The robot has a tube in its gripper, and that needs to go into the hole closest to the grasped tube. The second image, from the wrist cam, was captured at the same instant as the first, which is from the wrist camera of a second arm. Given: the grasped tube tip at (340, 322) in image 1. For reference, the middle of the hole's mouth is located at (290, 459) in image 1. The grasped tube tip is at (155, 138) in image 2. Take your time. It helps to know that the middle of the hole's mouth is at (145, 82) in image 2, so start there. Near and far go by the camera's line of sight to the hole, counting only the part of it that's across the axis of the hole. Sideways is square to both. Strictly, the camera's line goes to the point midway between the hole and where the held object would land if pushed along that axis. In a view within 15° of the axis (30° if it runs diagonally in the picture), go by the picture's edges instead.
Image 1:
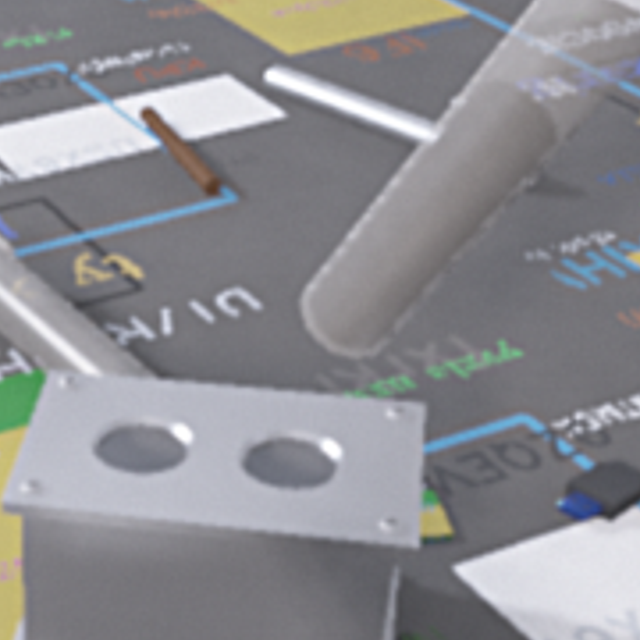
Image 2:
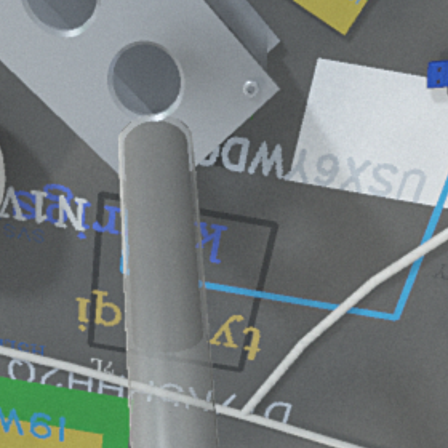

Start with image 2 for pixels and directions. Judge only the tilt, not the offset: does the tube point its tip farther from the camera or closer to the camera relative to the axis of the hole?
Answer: closer
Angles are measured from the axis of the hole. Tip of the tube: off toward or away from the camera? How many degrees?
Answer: Toward, 23°
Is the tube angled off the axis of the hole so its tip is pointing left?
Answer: yes
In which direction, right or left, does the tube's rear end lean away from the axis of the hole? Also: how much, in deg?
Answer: right, 18°
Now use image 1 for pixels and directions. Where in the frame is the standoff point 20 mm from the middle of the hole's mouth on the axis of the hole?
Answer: (299, 376)
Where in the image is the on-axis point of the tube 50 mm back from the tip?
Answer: (496, 138)
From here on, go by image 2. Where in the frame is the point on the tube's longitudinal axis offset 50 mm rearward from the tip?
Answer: (166, 316)
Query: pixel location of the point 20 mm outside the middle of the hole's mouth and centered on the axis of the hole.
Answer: (135, 108)
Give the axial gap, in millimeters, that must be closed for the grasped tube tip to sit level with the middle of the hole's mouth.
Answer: 31.5 mm
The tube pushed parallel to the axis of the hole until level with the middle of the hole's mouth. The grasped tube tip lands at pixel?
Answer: (169, 94)
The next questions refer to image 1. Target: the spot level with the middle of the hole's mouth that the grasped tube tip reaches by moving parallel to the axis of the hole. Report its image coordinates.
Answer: (323, 455)
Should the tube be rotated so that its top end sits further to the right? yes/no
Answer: no
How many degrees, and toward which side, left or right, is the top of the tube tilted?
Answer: 25 degrees, right
